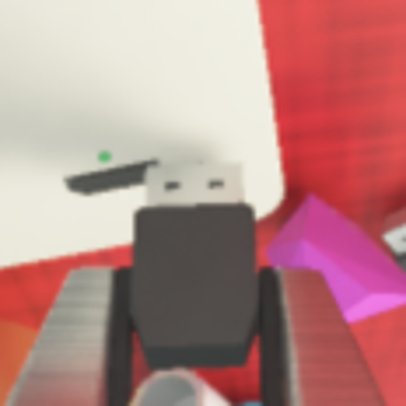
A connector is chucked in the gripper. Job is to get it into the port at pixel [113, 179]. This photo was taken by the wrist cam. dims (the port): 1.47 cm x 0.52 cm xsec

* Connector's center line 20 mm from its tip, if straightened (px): (210, 286)
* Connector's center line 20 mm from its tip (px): (195, 287)
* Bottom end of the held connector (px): (195, 172)

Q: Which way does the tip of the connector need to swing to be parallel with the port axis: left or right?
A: Left

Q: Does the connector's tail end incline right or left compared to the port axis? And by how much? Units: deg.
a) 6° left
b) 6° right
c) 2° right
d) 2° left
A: a
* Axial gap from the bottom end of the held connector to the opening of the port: 1.7 mm

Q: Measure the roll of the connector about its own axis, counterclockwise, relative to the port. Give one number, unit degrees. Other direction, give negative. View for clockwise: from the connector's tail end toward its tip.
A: -6

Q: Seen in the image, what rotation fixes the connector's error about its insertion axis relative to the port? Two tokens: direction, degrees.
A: anticlockwise 6
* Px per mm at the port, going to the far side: 4.4
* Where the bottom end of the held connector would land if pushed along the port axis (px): (194, 164)
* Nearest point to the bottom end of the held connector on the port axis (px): (114, 188)

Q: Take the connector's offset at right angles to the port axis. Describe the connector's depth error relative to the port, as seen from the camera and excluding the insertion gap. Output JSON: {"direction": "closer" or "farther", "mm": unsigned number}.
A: {"direction": "closer", "mm": 1.8}

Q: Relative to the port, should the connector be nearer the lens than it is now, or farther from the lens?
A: Farther
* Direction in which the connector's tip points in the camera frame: [0.00, -0.82, 0.58]
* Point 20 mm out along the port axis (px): (119, 291)
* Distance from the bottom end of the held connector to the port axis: 12.4 mm
